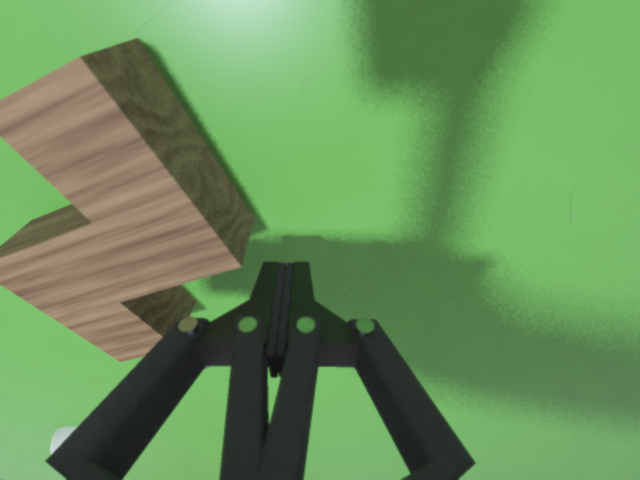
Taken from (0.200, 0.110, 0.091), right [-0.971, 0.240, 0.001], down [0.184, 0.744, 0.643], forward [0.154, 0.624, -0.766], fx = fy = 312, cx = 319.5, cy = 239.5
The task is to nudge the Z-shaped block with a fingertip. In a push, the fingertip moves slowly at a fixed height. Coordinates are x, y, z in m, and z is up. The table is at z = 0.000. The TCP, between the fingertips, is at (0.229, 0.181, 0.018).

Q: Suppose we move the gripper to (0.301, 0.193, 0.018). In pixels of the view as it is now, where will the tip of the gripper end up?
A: (122, 324)

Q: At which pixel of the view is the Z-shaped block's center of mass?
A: (126, 241)

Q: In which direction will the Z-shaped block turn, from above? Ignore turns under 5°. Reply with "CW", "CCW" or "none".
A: CW

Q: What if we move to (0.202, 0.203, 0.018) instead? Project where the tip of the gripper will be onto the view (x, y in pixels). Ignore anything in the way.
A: (374, 303)

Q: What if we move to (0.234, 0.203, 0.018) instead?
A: (292, 315)

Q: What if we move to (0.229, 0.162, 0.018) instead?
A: (267, 231)
